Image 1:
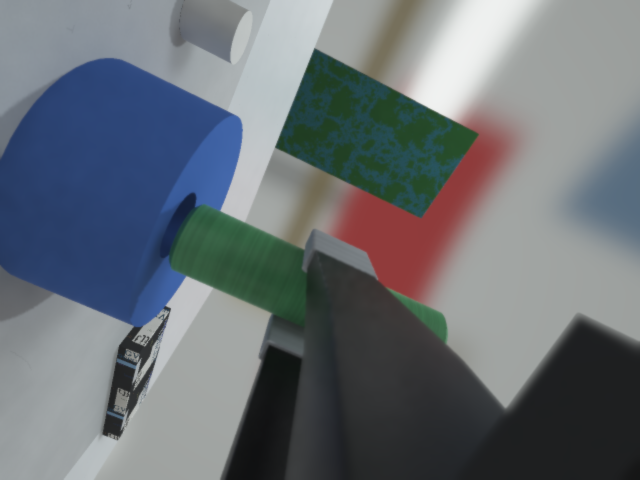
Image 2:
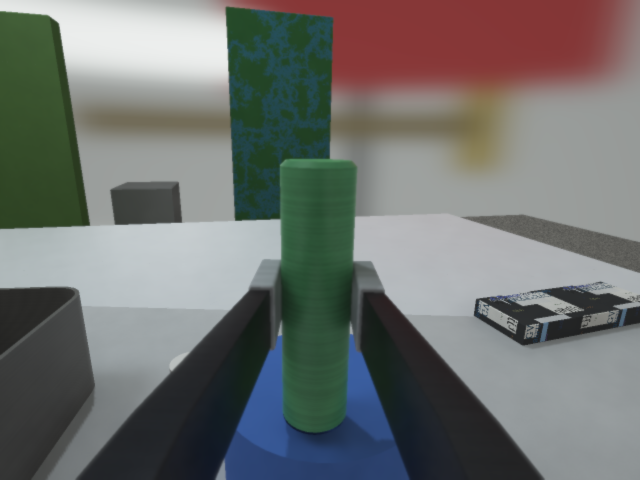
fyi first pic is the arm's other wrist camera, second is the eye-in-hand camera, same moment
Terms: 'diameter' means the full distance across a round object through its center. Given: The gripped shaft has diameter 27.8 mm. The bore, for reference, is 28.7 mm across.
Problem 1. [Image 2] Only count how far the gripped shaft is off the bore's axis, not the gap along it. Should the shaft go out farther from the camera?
Yes

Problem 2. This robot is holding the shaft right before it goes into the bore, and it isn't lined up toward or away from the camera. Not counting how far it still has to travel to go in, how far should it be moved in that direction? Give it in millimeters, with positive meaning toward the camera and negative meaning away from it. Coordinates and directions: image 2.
-6.6 mm

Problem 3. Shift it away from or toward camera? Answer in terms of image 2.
Away
